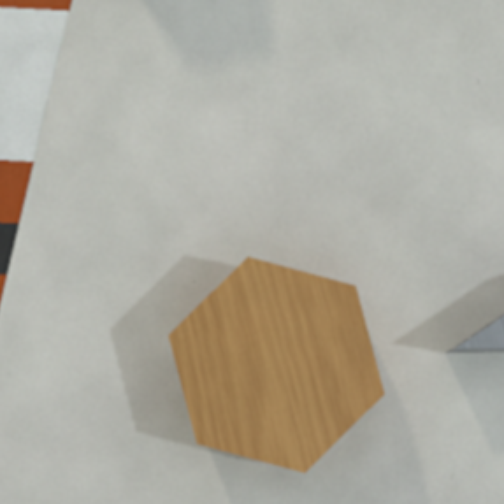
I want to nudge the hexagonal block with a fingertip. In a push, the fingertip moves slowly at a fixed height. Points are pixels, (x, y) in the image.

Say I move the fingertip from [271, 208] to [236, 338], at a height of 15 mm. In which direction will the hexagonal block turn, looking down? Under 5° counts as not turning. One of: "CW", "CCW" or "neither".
CCW
